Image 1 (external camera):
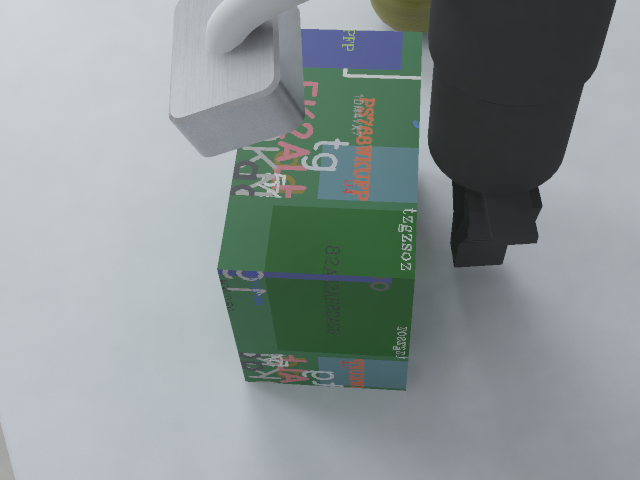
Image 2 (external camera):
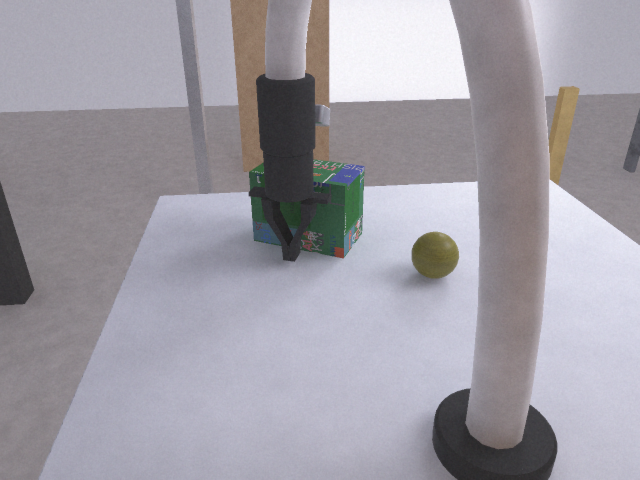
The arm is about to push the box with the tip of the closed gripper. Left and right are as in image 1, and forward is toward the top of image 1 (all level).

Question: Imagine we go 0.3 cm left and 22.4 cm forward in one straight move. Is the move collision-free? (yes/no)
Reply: no
